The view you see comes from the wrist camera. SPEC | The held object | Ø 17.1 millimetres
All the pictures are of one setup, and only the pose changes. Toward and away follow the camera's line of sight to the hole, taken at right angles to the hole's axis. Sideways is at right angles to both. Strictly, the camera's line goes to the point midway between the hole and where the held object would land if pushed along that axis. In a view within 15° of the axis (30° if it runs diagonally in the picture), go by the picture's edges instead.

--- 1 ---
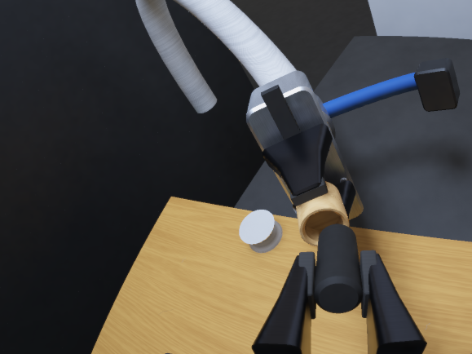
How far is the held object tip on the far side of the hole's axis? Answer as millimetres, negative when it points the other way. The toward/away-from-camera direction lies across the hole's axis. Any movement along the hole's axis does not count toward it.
2.0
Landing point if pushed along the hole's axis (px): (334, 229)
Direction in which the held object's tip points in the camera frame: [0.03, -0.33, 0.94]

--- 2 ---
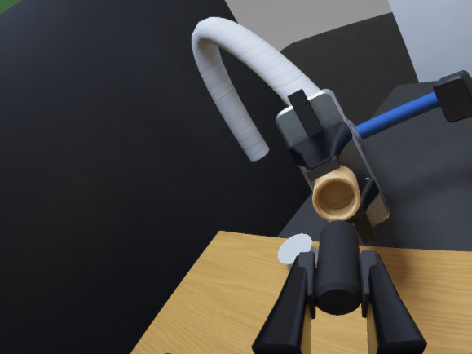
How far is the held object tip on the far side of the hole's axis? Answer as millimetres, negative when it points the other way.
9.5
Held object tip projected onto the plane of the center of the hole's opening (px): (338, 217)
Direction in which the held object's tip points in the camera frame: [0.06, -0.43, 0.90]

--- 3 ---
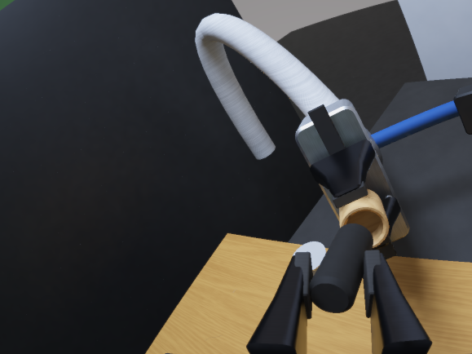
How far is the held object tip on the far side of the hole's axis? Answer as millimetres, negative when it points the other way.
-1.6
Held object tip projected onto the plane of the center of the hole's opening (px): (354, 227)
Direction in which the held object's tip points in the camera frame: [0.30, -0.35, 0.89]

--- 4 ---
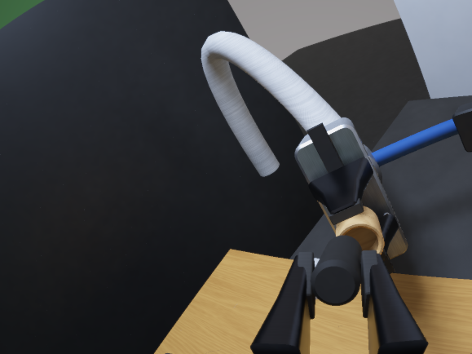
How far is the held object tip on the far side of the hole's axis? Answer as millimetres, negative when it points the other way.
-2.1
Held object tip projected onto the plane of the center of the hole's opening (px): (343, 242)
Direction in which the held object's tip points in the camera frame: [0.14, -0.05, 0.99]

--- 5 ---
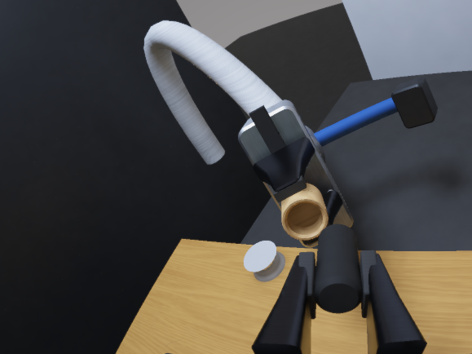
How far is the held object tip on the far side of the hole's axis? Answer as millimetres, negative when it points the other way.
2.8
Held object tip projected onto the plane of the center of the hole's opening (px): (330, 218)
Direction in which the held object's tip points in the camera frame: [0.03, -0.33, 0.94]

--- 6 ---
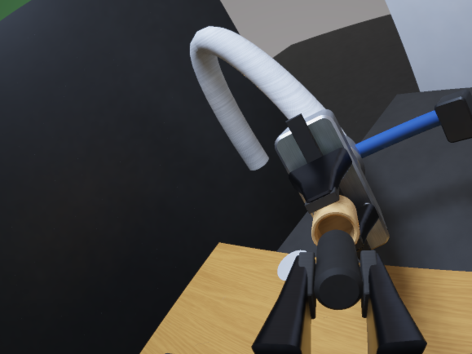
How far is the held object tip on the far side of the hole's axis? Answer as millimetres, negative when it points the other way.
0.3
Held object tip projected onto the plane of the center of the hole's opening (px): (335, 234)
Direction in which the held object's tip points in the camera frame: [0.01, -0.18, 0.98]

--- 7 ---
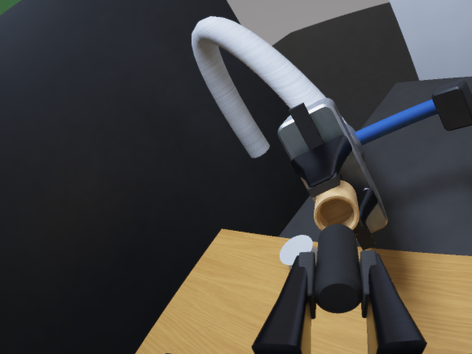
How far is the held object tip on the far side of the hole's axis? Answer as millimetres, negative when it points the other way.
0.0
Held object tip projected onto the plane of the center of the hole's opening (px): (336, 216)
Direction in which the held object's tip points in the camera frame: [0.03, -0.33, 0.94]

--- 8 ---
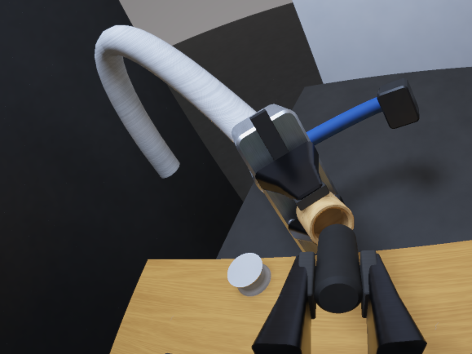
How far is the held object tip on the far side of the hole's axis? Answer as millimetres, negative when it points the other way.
-1.4
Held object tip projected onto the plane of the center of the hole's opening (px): (327, 227)
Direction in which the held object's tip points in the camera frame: [0.03, -0.33, 0.94]
